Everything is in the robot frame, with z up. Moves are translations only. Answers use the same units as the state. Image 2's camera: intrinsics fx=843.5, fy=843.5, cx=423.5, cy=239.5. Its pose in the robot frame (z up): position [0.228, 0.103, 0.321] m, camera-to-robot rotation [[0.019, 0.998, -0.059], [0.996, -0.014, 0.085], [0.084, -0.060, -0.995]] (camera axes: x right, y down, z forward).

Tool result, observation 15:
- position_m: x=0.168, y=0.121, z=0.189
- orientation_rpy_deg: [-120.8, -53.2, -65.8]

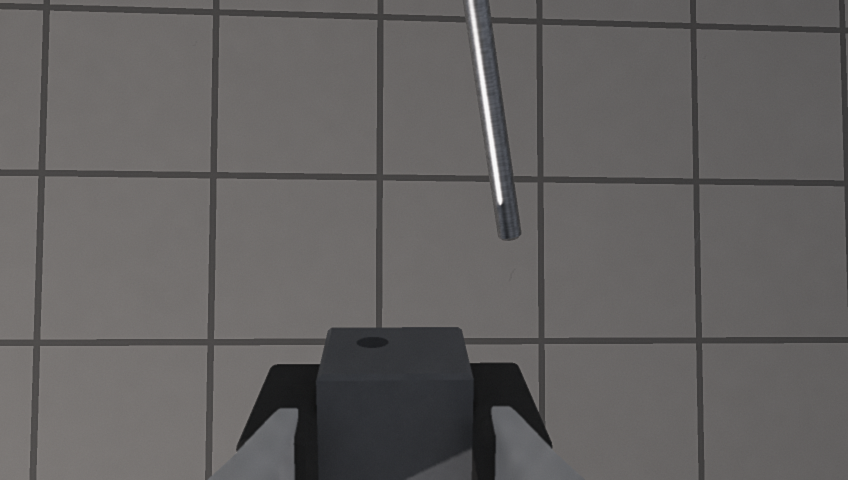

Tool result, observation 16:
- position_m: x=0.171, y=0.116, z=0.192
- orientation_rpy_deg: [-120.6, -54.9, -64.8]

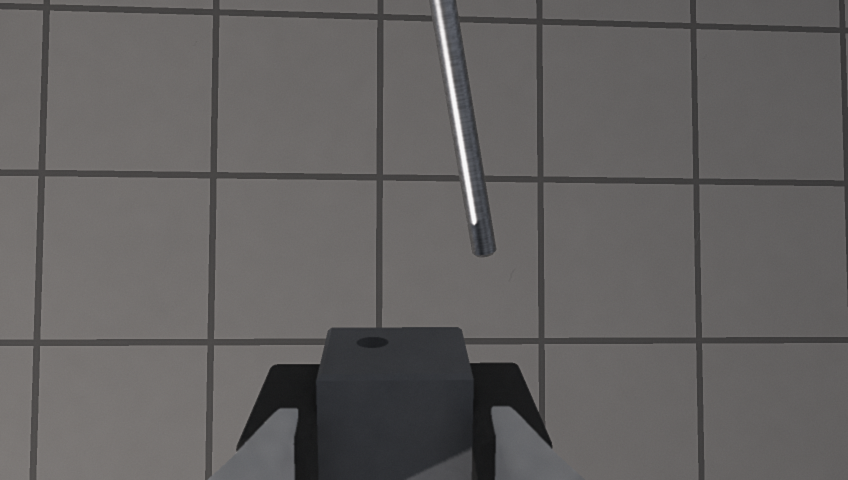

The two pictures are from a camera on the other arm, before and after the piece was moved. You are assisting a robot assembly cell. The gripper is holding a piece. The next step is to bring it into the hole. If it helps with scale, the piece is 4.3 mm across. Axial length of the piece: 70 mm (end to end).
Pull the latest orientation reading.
[-120.6, -54.9, -64.8]
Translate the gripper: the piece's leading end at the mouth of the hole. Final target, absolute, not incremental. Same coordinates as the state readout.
x=0.185, y=0.095, z=0.213
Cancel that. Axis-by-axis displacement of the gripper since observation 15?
x=0.003, y=-0.005, z=0.003
